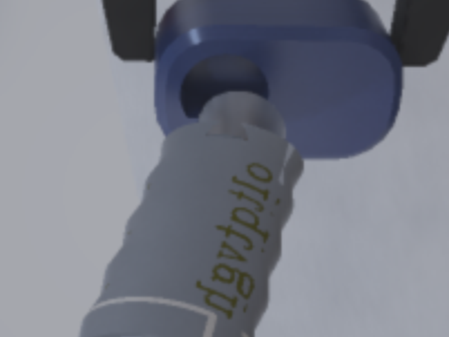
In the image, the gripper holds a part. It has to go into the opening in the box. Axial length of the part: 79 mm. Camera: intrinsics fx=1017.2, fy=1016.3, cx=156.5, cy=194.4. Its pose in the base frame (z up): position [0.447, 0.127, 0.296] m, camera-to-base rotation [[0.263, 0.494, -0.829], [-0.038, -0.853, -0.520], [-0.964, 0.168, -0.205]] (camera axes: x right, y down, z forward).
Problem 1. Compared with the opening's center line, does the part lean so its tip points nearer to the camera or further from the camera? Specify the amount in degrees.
5 deg nearer

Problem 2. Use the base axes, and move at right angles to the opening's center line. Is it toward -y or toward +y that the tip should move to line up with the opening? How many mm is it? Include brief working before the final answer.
Move to the right ≈ -2.0 mm, along [0.26, 0.13, -0.96]
Move further from the camera ≈ -1.8 mm, along [0.03, -0.99, -0.12]
y: -2.0 × 0.13 + -1.8 × -0.99 = 1.5 mm
So: 1.5 mm +y

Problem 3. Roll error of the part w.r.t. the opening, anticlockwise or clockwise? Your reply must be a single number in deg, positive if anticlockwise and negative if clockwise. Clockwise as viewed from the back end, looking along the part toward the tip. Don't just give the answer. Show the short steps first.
Across its tip, its midline runs from [202, 122] to [284, 131]
Matched to the opening, that would run from [202, 120] to [284, 133]
So it's rolled about 3° anticlockwise
So: 3

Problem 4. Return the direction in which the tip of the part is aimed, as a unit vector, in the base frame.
[-0.85, 0.12, -0.51]

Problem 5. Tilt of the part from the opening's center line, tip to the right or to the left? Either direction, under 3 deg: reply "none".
right

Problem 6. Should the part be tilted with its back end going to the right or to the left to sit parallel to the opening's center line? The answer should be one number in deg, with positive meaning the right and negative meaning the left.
16

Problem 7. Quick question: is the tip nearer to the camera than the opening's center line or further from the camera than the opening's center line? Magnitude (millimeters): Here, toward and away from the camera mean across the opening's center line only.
1.8 mm further

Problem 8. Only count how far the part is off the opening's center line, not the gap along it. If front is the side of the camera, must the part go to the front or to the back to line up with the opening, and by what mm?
To the front, 1.8 mm.

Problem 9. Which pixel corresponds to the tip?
[242, 126]

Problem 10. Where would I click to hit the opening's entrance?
[224, 95]

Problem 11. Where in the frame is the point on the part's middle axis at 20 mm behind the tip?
[210, 216]

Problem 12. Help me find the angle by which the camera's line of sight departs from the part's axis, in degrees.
36

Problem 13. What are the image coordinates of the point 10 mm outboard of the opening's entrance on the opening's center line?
[228, 127]

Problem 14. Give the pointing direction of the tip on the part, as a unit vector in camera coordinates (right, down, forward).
[0.26, -0.61, 0.75]

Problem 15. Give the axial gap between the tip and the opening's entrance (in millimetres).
7.0

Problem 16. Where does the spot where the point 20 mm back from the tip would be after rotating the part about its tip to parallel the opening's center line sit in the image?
[254, 202]

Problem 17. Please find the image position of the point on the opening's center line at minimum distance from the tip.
[227, 117]

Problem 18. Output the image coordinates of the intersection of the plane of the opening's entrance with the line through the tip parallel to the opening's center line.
[239, 104]
